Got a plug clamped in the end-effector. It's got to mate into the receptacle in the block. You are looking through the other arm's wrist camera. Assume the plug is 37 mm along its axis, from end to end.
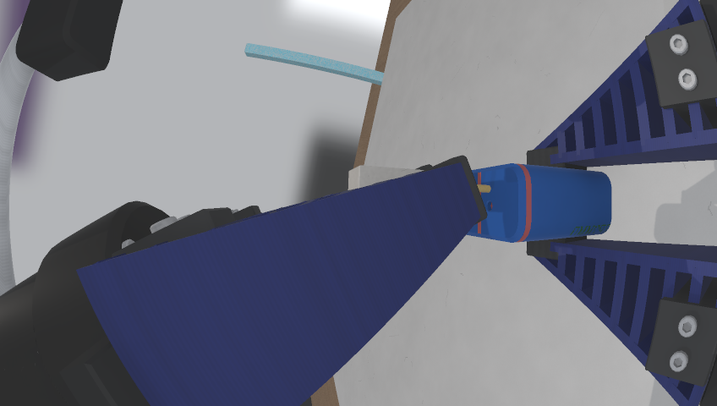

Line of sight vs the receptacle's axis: 56 degrees
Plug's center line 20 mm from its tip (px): (418, 184)

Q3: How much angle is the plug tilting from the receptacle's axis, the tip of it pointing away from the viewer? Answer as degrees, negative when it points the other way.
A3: +2

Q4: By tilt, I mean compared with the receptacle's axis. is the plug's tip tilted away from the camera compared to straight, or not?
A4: yes

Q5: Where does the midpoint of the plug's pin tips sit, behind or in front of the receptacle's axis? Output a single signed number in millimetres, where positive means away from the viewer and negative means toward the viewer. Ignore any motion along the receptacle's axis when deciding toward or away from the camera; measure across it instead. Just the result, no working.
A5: -0.9

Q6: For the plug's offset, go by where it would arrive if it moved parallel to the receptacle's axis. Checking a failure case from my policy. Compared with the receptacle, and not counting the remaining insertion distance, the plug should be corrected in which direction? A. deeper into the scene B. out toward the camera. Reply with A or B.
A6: A
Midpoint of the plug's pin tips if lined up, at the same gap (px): (481, 205)
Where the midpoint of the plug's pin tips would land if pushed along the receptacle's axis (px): (486, 189)
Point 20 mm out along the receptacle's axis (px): (419, 206)
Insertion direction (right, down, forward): [0.98, 0.00, 0.20]
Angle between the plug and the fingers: 26 degrees
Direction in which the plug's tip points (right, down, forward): [0.97, 0.04, 0.24]
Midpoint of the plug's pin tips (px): (483, 189)

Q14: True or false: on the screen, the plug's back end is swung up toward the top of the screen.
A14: True

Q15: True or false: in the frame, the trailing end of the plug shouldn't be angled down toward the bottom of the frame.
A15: False
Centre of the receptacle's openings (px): (484, 205)
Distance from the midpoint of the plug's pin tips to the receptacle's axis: 4.7 mm
